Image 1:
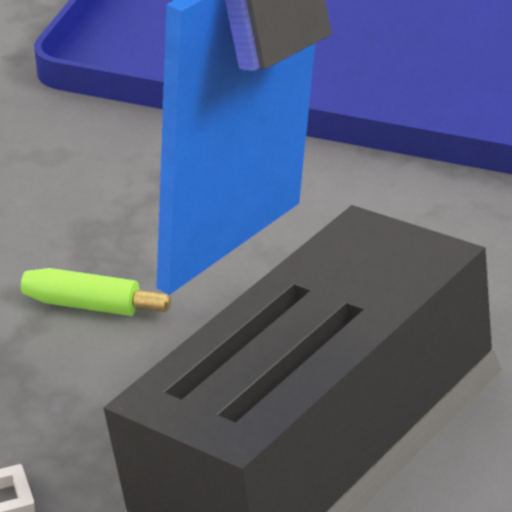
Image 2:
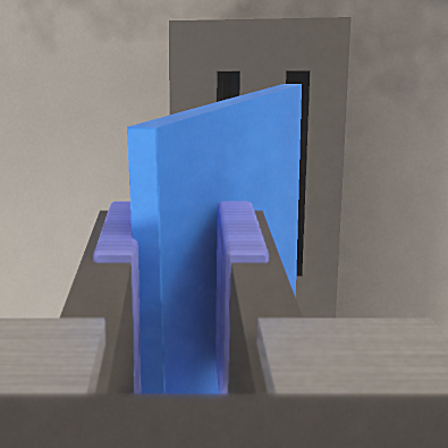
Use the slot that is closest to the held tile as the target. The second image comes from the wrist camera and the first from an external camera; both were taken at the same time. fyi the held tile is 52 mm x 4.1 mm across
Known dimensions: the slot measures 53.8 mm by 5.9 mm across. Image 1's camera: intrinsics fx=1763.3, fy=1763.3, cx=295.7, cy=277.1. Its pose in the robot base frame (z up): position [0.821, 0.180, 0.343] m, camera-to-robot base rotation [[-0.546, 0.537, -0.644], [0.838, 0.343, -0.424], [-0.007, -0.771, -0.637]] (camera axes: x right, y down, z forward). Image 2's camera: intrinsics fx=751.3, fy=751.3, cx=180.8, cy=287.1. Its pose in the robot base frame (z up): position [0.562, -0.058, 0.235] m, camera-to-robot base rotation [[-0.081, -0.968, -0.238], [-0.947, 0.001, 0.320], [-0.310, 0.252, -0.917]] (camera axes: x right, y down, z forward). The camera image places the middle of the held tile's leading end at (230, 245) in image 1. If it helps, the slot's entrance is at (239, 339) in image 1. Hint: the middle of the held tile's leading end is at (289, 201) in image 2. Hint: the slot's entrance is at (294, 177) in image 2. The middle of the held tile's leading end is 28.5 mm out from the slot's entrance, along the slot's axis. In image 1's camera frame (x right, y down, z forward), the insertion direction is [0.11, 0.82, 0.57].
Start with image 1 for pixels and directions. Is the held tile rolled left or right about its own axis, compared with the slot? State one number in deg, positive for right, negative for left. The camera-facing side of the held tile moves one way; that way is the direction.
0

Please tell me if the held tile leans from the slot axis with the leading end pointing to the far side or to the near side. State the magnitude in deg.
far side, 5°

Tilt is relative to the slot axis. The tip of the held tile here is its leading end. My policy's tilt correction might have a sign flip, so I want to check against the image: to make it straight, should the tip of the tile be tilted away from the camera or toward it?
The tip should be tilted toward the camera.

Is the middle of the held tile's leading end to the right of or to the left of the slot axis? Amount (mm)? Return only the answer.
right, 2 mm

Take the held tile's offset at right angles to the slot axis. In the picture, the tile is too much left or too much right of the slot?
Too much right

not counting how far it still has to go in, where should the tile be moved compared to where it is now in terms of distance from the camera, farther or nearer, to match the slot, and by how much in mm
nearer, 2 mm

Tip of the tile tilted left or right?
Left
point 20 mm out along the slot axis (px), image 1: (229, 276)
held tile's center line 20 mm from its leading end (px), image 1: (234, 181)
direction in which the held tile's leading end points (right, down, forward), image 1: [-0.08, 0.78, 0.63]
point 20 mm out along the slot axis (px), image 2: (291, 187)
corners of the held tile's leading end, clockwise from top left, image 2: (283, 83), (302, 83), (295, 309), (278, 307)
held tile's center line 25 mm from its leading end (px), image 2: (259, 227)
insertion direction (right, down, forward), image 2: [0.18, -0.26, 0.95]
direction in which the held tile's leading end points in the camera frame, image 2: [0.36, -0.31, 0.88]
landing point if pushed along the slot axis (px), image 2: (294, 185)
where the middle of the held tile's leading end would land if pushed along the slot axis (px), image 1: (244, 334)
